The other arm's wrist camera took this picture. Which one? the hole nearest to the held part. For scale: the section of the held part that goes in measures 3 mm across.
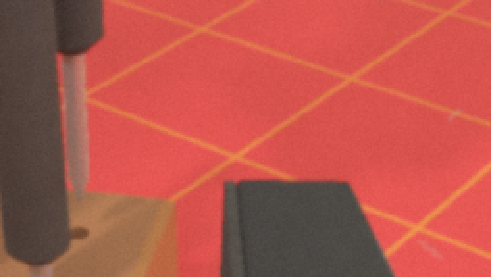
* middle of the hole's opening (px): (77, 233)
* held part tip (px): (79, 201)
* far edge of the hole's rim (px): (77, 227)
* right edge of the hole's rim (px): (89, 232)
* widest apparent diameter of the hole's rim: 23 px
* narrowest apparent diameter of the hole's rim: 13 px
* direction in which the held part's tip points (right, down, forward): [0.00, 0.85, 0.53]
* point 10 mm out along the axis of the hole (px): (73, 174)
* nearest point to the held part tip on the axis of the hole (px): (75, 201)
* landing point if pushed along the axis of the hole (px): (81, 234)
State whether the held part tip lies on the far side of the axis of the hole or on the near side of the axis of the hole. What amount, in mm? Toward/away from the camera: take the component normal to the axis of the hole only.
0.2 mm to the near side
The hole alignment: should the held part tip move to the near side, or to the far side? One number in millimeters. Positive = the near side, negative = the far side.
-0.2
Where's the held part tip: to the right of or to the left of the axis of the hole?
right
